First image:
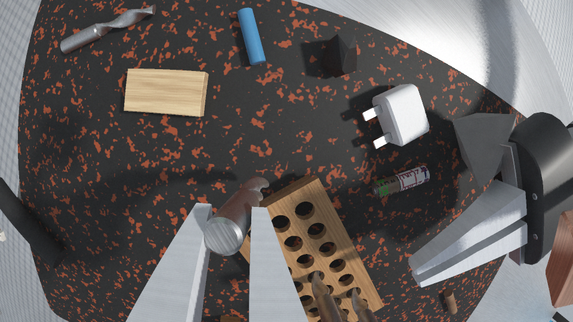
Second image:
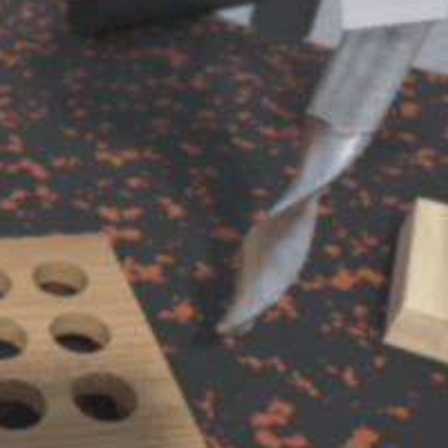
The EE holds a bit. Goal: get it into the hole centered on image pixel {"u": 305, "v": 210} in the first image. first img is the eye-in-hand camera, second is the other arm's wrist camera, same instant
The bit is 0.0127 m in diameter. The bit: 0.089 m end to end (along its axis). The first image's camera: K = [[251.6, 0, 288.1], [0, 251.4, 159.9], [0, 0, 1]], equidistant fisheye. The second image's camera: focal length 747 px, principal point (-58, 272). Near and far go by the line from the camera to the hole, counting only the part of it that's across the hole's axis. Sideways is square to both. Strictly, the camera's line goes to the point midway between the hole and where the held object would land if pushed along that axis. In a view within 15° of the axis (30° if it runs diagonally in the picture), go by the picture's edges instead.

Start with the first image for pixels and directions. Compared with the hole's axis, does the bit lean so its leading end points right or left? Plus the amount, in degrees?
Right, 6°
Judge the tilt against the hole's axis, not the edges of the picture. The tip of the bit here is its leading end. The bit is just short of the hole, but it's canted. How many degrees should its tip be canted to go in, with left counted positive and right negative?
+6°
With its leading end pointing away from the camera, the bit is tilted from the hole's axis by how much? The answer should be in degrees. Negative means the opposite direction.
9
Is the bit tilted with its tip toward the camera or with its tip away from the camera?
It's tilted 9° with its tip away from the camera.
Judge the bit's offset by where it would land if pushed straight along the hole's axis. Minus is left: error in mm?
-23.3 mm
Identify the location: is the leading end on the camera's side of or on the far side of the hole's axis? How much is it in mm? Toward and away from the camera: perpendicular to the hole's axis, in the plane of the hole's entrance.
Camera's side, 29.8 mm
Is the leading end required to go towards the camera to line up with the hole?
No
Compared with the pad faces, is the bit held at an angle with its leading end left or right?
Right
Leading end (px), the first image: (259, 181)
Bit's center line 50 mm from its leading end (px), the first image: (245, 203)
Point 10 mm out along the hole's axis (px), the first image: (307, 217)
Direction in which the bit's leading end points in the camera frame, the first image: [0.02, -0.10, 0.99]
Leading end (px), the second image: (235, 323)
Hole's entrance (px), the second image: (103, 396)
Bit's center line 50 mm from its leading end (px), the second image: (340, 118)
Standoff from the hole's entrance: 3.0 mm
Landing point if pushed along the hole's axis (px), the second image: (232, 333)
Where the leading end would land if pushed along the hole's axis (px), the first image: (259, 180)
